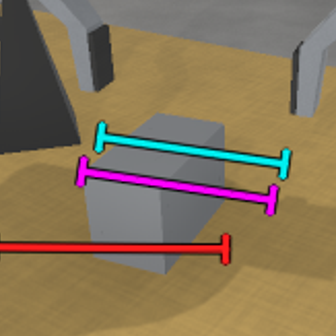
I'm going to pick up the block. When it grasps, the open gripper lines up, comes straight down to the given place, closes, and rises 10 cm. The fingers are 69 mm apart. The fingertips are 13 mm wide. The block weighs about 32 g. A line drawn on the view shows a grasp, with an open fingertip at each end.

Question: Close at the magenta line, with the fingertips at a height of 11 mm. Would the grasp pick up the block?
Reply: Yes.
